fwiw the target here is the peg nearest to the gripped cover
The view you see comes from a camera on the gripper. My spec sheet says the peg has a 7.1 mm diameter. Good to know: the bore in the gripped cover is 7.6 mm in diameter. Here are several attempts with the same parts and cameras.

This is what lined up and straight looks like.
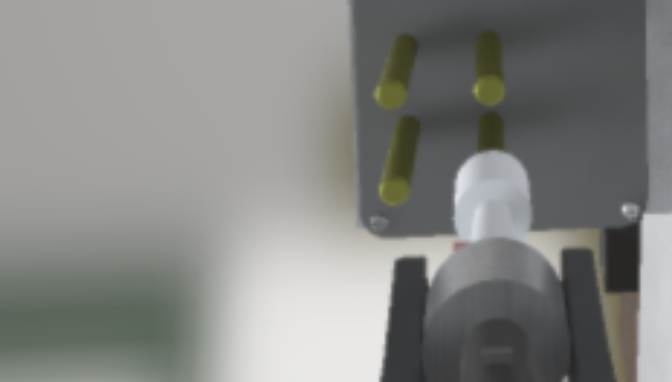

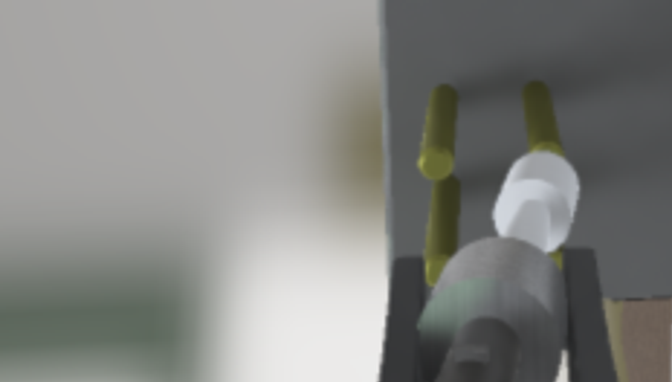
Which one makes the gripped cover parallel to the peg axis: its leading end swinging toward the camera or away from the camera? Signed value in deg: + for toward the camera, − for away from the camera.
1.9
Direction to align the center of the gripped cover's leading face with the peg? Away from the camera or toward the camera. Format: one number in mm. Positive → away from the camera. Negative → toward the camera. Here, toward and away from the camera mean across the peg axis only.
6

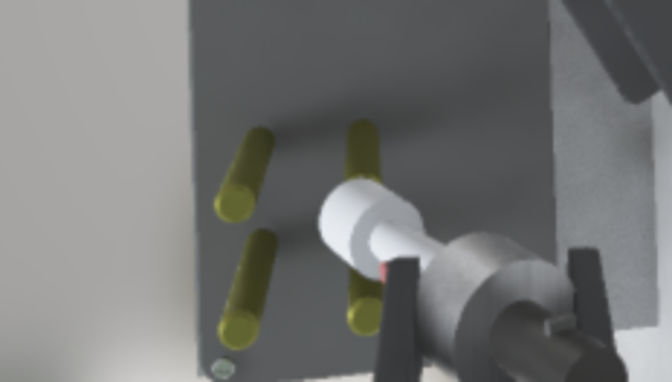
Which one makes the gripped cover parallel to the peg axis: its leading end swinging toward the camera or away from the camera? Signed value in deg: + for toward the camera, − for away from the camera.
-0.3
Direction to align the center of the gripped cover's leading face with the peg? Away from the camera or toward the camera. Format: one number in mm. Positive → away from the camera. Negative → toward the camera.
0
